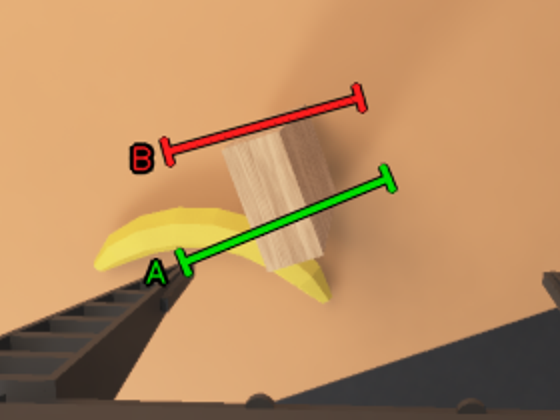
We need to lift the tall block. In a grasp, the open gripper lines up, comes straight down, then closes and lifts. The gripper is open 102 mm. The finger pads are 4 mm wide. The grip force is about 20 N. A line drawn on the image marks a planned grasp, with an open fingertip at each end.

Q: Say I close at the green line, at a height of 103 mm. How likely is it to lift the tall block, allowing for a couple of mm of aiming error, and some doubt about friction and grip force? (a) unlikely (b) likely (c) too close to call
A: a
